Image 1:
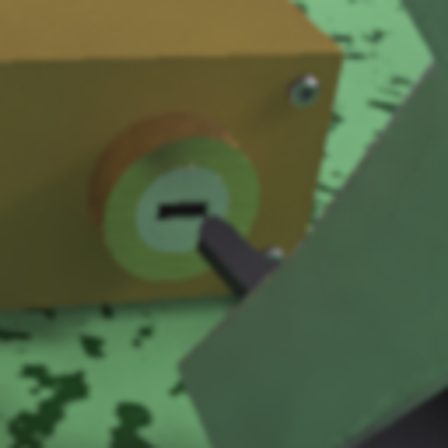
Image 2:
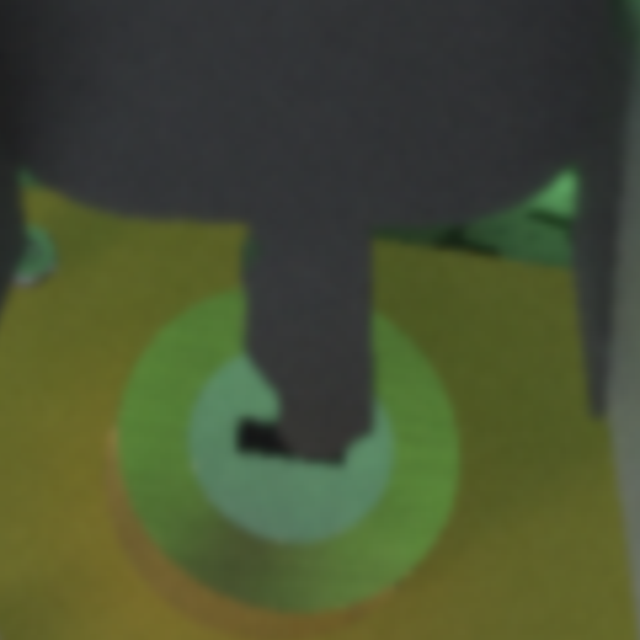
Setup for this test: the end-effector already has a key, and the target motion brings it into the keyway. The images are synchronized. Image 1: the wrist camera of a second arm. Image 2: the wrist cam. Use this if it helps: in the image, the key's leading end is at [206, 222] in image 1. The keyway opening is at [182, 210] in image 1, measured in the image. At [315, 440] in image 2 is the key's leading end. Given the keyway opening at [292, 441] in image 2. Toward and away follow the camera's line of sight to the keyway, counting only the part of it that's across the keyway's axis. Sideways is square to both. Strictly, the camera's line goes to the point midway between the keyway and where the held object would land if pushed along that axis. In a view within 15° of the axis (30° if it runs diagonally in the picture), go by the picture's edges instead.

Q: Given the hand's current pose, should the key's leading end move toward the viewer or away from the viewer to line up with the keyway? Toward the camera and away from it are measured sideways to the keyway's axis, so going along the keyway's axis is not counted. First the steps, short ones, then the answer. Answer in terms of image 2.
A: Image 2: tip at [315, 440], keyway at [292, 441]
Image 1: tip at [206, 222], keyway at [182, 210]
Let g be the gap along the axis, d the offset away from image 2's camera, and s the offset to the right in image 2
s ≈ 1.2 mm
In image 2 it looks 0.7 mm out along the axis: 0.39 g + 0.92 d - 0.01 s = 0.7
In image 1 it looks 3.0 mm out along the axis: 0.63 g + 0.36 d - 0.69 s = 3.0
Solving: g = 7.4 mm, d = -2.4 mm
So: Away
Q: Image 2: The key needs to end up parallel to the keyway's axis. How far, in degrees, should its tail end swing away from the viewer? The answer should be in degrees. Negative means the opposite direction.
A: -3
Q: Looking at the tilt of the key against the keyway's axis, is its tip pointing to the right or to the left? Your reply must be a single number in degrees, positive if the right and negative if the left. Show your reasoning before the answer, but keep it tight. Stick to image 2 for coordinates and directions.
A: Tip at [315, 440]
30 mm back along its center line: [291, 107]
If it were straight, that would be at [451, 211]
The difference has a component of 192.9 px to the left
At about 21.96 px/mm, that's 192.9 / 21.96 = 8.8 mm
Its tail end leans asin(8.8 / 30) = 17° that way, so its tip points to the right
So: 17
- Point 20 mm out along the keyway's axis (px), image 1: [243, 295]
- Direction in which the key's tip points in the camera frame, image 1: [-0.48, -0.52, 0.70]
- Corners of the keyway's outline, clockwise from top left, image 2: [236, 414], [349, 429], [347, 468], [233, 454]
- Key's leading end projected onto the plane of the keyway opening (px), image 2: [291, 482]
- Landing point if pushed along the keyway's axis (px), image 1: [184, 192]
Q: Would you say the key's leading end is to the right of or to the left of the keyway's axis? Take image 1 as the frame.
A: Right
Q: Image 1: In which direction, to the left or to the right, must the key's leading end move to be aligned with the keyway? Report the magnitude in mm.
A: Left, 1.6 mm
